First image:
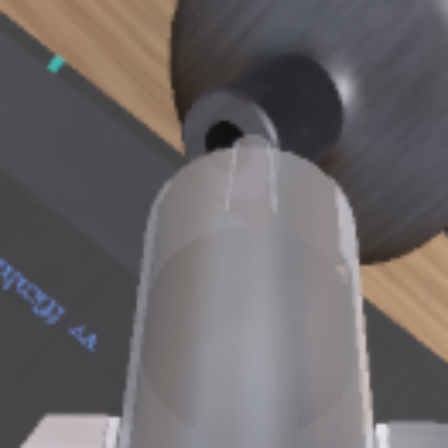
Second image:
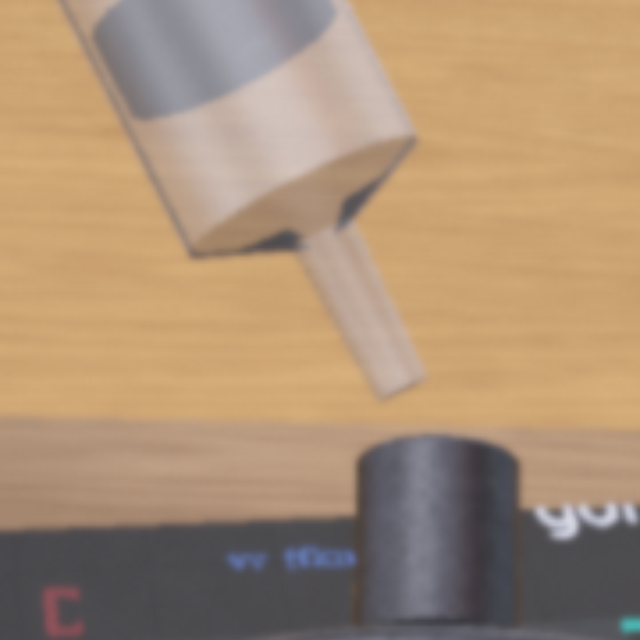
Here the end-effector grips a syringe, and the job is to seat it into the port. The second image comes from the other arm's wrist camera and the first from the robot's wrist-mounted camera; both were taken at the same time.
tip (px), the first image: (252, 152)
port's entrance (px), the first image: (227, 147)
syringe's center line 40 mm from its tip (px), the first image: (247, 426)
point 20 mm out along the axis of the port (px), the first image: (106, 219)
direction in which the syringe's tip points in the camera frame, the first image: [0.03, -0.65, 0.76]
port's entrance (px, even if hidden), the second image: (438, 459)
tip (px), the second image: (402, 389)
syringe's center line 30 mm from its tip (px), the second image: (209, 15)
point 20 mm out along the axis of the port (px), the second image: (441, 208)
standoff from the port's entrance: 3.5 mm
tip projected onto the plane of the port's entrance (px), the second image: (401, 436)
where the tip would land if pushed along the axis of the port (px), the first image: (271, 140)
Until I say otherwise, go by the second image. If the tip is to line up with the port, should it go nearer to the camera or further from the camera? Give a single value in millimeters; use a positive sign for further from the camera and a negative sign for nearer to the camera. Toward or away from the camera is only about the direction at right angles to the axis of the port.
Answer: +4.8
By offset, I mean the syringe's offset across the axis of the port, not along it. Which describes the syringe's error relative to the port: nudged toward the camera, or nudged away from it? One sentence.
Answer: It's nudged toward the camera.
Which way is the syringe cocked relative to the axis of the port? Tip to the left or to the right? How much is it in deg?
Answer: right, 28 degrees
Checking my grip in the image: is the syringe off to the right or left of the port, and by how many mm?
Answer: Left, 2.6 mm
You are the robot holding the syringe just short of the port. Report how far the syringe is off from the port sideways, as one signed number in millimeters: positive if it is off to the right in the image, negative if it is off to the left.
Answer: -2.6 mm
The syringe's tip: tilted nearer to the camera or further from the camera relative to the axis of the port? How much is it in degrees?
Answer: further, 17 degrees
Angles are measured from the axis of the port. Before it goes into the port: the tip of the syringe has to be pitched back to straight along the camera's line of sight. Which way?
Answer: Toward the lens
